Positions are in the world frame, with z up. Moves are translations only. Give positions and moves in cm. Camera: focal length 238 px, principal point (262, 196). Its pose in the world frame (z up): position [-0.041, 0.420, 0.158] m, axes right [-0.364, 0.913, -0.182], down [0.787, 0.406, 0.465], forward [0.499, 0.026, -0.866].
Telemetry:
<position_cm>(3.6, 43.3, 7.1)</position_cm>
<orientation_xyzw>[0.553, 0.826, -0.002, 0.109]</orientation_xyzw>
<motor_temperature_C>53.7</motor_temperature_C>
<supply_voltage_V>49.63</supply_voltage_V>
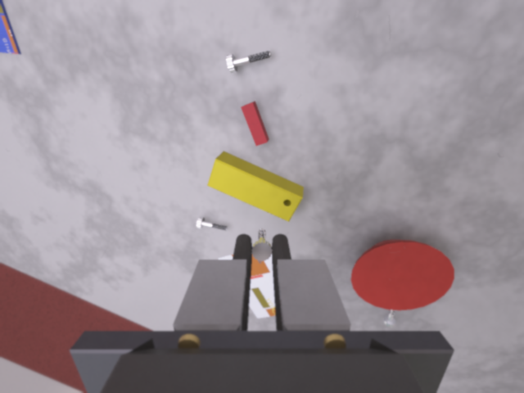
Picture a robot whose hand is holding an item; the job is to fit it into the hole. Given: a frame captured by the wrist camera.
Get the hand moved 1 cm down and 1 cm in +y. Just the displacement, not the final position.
(0.0, 1.0, -1.0)
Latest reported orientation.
[0.553, 0.826, -0.002, 0.109]
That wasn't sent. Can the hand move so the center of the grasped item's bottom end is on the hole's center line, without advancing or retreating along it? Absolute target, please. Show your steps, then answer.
Now at (3.6, 43.3, 7.1)
Move by (-0.5, 1.0, 0.0)
x: 3.6 - 0.5 = 3.1
y: 43.3 + 1.0 = 44.3
z: 7.1 + 0.0 = 7.1
Answer: (3.1, 44.3, 7.1)
